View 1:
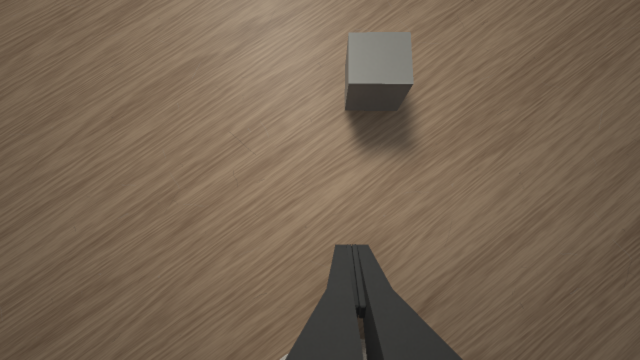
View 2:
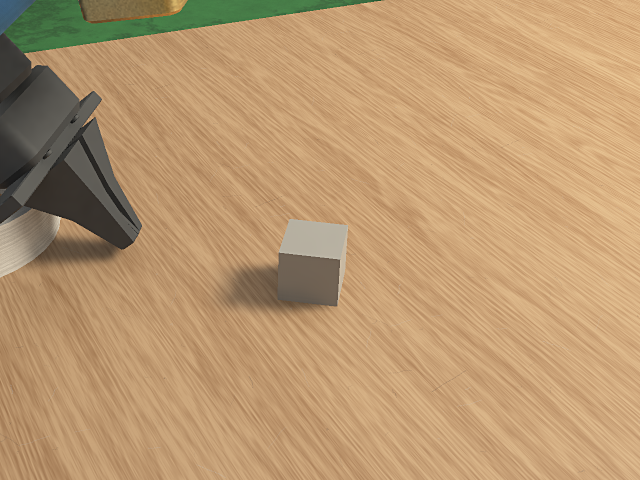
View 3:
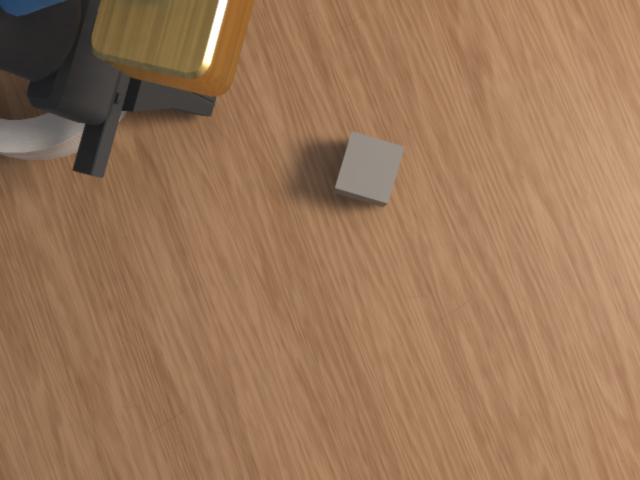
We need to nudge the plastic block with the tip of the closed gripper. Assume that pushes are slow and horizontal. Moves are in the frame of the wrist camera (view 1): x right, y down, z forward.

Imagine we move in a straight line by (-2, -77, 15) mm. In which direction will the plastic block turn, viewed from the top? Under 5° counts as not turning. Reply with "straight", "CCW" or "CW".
CW
